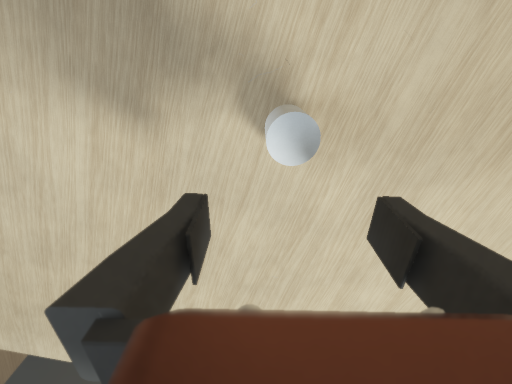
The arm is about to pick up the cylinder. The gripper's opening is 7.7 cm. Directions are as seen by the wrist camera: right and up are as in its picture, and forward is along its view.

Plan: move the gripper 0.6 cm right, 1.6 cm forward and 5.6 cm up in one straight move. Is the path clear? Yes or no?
Yes

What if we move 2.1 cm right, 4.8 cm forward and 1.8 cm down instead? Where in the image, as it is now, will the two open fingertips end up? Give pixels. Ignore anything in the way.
(254, 235) and (367, 237)

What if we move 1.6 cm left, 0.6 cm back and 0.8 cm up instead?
(172, 199) and (343, 202)

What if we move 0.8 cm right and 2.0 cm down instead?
(225, 258) and (387, 261)

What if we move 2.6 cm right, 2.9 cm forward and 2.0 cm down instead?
(262, 244) and (390, 246)

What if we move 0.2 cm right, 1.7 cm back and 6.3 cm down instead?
(206, 373) and (395, 377)

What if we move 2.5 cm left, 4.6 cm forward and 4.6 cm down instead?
(185, 276) and (300, 278)

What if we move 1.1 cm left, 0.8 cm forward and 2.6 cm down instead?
(191, 264) and (342, 267)
